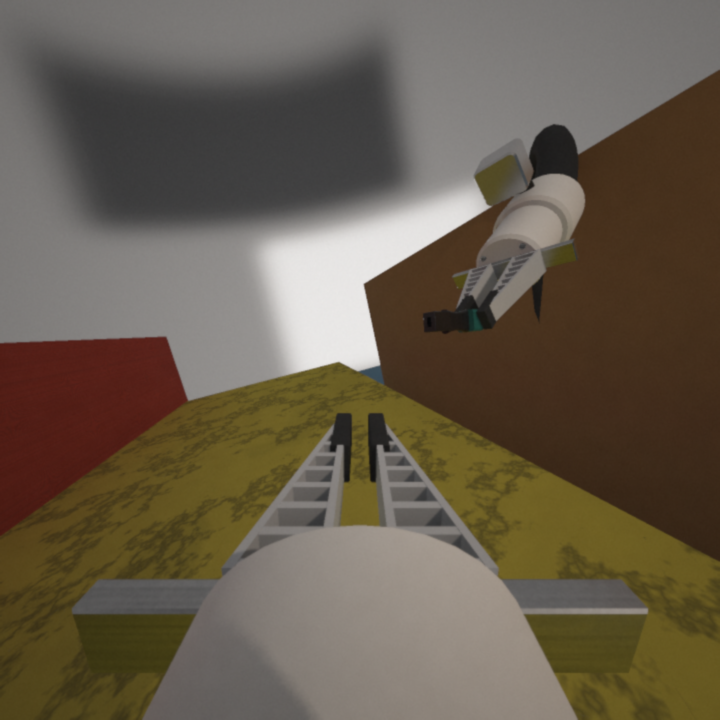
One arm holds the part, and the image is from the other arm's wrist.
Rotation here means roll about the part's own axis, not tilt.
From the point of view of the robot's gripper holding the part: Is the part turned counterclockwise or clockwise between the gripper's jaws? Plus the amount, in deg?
0.0 degrees
